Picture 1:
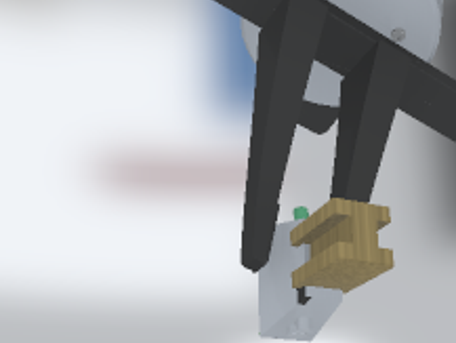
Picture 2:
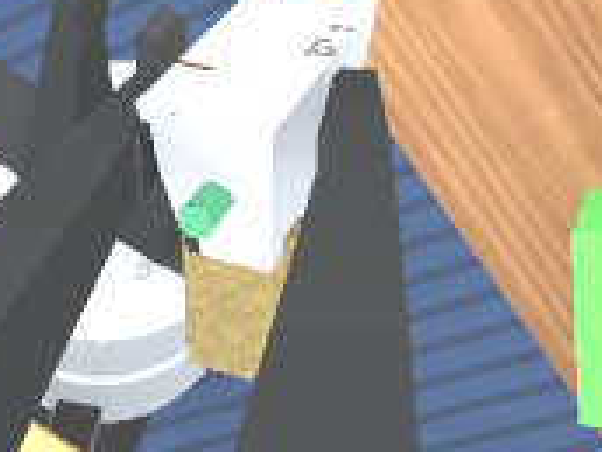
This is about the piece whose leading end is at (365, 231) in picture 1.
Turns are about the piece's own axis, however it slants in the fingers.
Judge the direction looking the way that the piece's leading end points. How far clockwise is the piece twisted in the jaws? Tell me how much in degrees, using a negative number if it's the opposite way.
16
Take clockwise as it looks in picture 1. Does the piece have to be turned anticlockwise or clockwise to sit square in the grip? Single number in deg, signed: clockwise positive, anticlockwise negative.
16
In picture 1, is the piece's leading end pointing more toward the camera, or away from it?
toward
